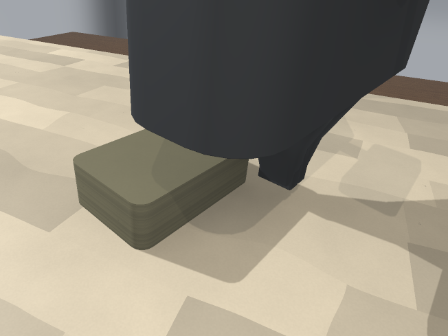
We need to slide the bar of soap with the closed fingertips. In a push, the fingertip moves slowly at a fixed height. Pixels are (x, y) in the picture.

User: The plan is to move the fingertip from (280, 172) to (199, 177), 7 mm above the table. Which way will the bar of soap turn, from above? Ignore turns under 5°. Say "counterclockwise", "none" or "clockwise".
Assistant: counterclockwise
